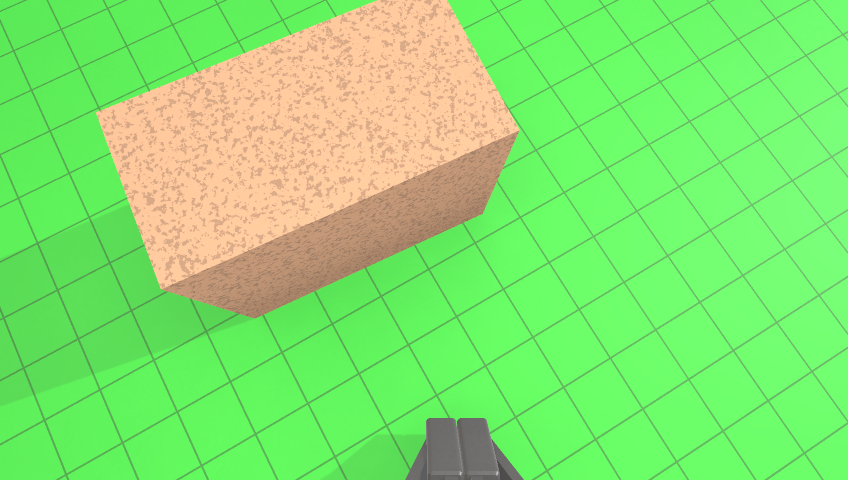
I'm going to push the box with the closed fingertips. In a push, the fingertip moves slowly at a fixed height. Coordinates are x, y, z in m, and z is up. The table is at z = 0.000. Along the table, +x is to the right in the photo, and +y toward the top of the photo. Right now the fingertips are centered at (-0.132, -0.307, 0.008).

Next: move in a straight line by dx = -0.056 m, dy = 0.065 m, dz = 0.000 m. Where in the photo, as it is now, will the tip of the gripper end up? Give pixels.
(243, 188)

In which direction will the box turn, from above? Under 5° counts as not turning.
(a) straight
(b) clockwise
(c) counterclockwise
b
